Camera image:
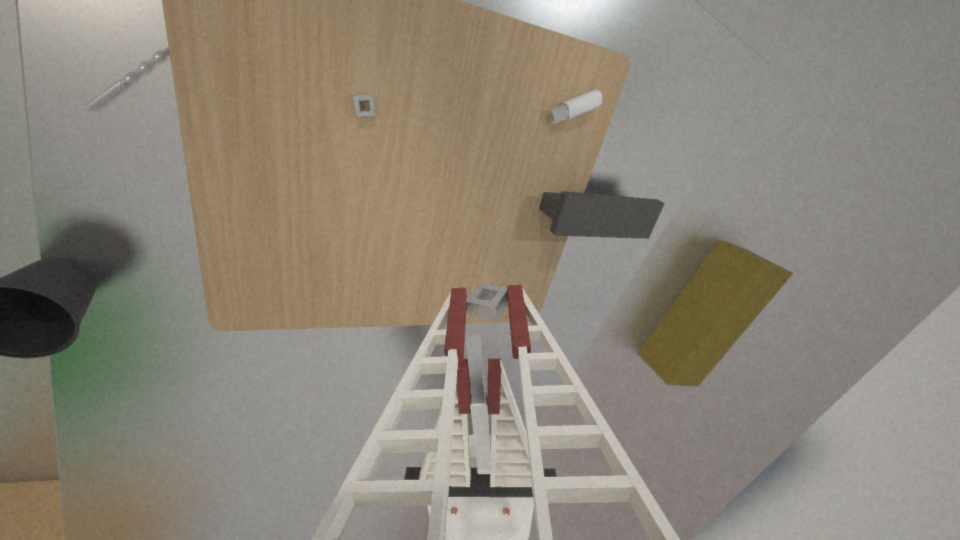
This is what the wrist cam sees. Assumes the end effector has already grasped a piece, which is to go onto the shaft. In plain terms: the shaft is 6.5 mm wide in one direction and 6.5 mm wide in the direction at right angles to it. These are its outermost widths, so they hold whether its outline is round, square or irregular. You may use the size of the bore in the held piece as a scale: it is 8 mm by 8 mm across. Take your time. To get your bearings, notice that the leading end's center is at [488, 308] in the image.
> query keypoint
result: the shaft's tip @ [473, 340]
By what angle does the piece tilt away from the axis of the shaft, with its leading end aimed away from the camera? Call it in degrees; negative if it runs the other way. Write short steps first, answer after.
If it were straight, the piece would be seen about 50° from end-on
It's seen about 53° from end-on
Its back end leans 53 - 50 = 3° away from the camera, so its leading end points toward the camera
So: -3

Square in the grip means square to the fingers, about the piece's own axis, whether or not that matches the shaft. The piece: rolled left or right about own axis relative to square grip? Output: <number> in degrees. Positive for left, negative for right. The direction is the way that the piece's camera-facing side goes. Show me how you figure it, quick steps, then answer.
Across its leading end, its midline runs from [474, 305] to [504, 311]
Square in the fingers, that would run from [472, 310] to [505, 306]
So it's rolled about 25° left
So: 25

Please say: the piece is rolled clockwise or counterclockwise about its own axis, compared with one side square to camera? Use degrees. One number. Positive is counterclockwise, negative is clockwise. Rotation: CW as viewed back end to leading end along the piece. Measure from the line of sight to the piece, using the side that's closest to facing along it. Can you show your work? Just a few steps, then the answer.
Across its leading end, its midline runs from [474, 305] to [504, 311]
Square to the camera, that would run from [472, 310] to [505, 305]
So it's rolled about 30° clockwise
So: -30

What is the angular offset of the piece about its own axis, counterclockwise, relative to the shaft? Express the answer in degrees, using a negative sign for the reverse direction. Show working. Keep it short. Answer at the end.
Across its leading end, its midline runs from [474, 305] to [504, 311]
Matched to the shaft, that would run from [472, 309] to [505, 306]
So it's rolled about 25° clockwise
So: -25

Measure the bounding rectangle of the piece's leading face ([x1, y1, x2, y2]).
[467, 296, 510, 321]

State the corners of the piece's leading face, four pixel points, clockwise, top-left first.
[481, 296], [510, 301], [497, 321], [467, 315]

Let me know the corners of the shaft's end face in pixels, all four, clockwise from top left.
[466, 335], [480, 335], [480, 345], [466, 345]

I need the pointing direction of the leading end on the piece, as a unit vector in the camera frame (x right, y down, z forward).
[0.14, 0.85, 0.51]

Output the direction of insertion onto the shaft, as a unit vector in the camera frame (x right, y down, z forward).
[0.06, 0.83, 0.56]

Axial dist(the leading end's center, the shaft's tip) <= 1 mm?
No

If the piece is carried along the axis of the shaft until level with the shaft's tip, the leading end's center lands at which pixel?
[490, 339]
